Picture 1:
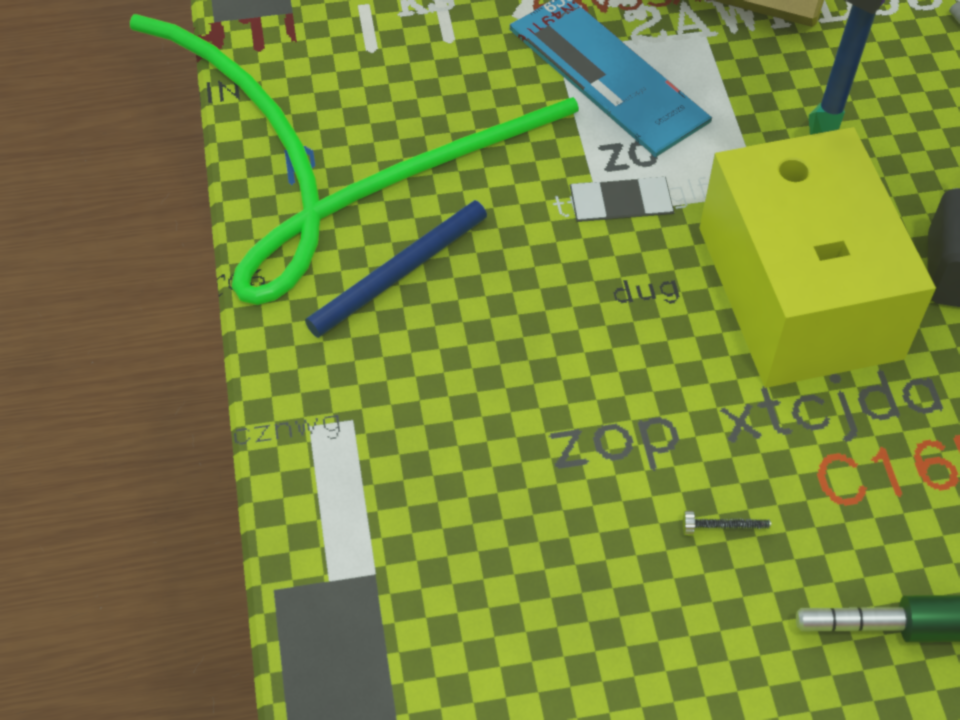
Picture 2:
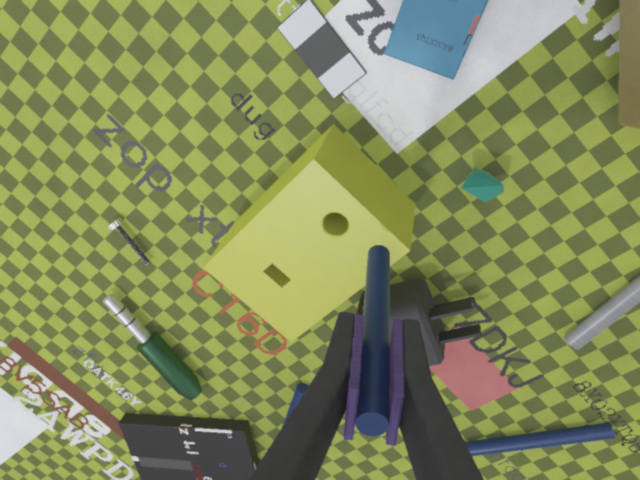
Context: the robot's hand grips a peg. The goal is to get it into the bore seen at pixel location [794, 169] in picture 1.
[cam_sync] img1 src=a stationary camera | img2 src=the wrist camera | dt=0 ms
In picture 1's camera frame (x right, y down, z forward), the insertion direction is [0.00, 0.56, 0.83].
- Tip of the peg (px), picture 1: [832, 106]
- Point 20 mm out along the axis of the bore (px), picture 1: [806, 125]
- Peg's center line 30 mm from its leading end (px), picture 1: [857, 29]
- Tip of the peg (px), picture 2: [378, 254]
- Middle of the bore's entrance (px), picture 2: [335, 224]
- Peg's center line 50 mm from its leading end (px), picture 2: [374, 357]
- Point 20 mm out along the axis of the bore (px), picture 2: [324, 253]
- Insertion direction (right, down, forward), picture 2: [0.19, -0.49, 0.85]
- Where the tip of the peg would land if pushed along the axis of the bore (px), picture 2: [383, 233]
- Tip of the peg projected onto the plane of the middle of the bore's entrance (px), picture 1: [823, 138]
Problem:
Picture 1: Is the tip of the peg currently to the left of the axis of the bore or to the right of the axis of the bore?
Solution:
Right
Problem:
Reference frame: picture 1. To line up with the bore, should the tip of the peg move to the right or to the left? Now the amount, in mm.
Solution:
Left, 6 mm
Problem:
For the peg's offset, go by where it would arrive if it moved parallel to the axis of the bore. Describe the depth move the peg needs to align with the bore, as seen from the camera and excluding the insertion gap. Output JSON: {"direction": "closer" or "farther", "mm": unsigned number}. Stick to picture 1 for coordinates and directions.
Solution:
{"direction": "closer", "mm": 16}
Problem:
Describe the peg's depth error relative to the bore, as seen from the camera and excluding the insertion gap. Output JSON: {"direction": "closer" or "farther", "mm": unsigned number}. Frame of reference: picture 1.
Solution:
{"direction": "farther", "mm": 16}
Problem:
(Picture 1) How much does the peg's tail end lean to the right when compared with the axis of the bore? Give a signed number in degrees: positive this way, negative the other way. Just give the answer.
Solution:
1
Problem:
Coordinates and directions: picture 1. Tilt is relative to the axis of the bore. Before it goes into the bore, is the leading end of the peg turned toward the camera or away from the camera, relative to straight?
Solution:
toward
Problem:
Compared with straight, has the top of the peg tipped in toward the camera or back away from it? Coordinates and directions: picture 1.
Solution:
It has tipped 5 degrees back away from the camera.
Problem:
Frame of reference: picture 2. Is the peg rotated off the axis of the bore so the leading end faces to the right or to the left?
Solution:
Left
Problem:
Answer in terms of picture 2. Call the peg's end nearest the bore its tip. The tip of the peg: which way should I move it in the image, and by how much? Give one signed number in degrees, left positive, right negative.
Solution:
-5°
